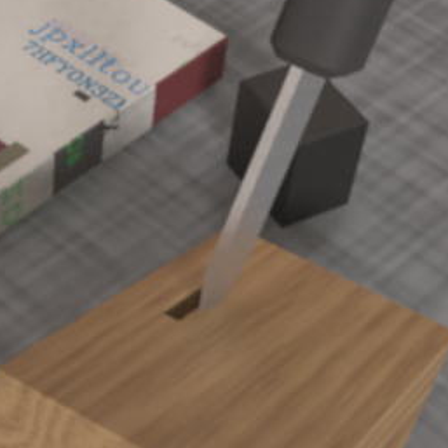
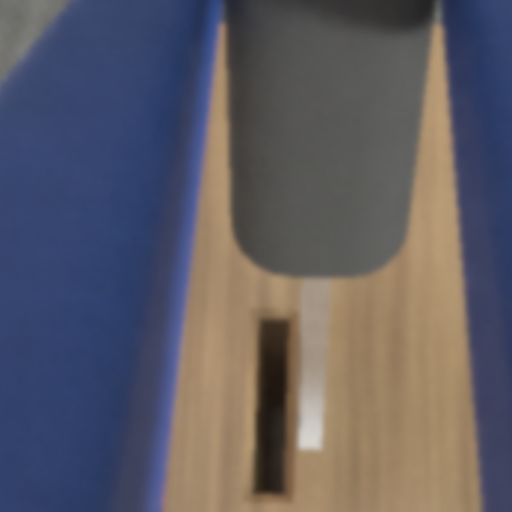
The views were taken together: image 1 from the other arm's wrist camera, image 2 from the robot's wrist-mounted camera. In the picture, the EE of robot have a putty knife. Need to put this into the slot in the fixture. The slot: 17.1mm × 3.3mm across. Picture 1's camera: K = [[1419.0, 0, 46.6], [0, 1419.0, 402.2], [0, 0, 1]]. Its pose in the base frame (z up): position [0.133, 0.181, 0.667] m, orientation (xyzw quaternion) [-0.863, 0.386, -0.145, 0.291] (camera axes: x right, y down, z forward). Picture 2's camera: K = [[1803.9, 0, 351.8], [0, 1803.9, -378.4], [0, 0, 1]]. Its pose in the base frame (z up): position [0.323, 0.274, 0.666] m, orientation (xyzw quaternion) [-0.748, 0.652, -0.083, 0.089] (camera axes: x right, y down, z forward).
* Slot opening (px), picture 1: (189, 301)
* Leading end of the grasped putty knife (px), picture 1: (209, 306)
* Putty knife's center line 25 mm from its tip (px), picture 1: (261, 185)
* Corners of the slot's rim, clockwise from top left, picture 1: (162, 310), (201, 284), (215, 291), (177, 318)
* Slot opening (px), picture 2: (271, 401)
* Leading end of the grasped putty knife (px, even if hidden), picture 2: (310, 396)
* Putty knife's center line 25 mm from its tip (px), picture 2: (315, 291)
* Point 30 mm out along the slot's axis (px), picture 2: (263, 312)
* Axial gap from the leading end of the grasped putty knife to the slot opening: 0.7 mm
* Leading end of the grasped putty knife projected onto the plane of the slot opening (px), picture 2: (310, 398)
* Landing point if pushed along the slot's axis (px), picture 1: (208, 309)
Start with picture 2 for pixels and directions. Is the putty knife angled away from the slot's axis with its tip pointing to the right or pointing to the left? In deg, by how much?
Left, 1.3°
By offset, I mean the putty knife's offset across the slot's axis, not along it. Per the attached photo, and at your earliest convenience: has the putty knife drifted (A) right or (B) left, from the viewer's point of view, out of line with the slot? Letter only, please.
A
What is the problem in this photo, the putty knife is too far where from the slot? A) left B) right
B
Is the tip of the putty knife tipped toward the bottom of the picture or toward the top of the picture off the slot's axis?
Down
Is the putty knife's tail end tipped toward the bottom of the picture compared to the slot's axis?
No
